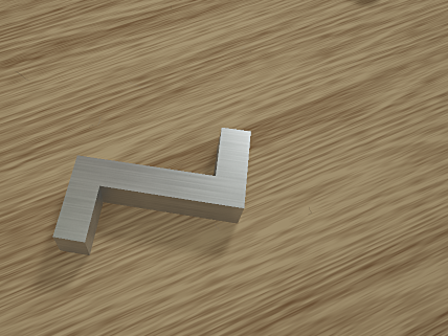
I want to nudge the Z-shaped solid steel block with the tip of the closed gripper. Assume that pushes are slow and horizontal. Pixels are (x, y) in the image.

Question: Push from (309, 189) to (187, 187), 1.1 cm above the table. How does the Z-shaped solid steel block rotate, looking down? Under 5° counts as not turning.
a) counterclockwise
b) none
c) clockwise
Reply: b
